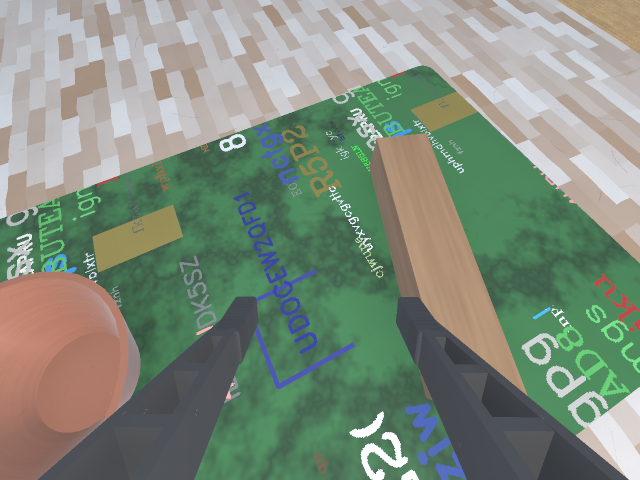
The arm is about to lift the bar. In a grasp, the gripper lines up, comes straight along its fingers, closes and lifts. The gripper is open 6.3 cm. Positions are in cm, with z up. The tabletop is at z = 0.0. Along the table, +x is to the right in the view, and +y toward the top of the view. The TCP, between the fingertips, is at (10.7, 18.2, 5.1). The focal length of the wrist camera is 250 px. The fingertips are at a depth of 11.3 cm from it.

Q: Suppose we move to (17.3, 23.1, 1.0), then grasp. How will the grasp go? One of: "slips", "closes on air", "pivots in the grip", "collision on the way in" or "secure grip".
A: secure grip
